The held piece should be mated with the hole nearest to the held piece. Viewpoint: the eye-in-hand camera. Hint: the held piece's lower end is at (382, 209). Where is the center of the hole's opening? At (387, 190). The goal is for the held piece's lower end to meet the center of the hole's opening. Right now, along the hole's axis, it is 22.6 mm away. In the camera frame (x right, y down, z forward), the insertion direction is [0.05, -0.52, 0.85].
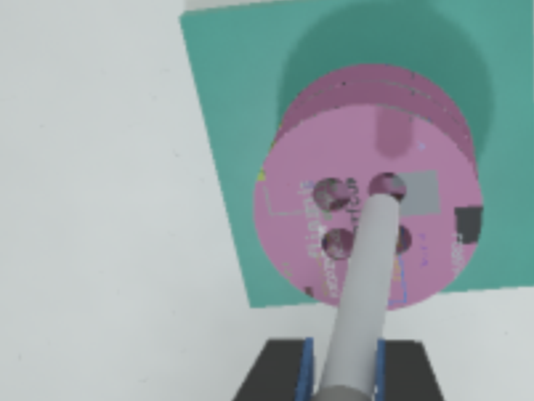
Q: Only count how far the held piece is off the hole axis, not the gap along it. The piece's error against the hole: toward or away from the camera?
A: Toward

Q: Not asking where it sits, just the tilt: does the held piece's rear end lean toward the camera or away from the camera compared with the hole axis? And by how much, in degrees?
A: Away, 0.3°

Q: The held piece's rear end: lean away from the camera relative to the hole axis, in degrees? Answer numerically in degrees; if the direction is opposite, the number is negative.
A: 0.3
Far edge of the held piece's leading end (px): (380, 224)
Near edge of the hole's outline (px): (388, 172)
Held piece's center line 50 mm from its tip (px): (362, 307)
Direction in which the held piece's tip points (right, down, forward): [0.10, -0.52, 0.85]
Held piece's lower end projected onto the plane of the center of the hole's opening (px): (384, 176)
